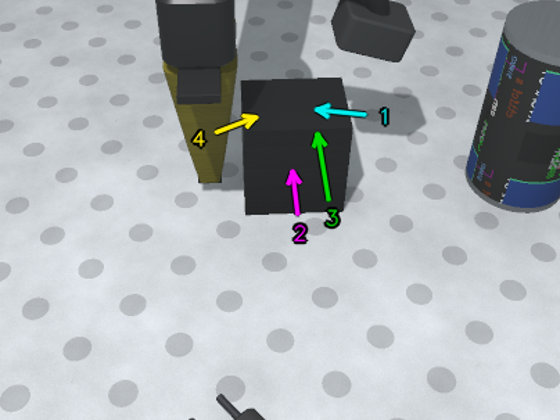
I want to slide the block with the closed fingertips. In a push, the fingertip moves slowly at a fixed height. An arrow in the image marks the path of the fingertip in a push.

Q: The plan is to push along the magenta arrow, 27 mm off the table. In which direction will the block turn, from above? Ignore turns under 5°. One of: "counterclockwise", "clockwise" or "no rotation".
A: no rotation
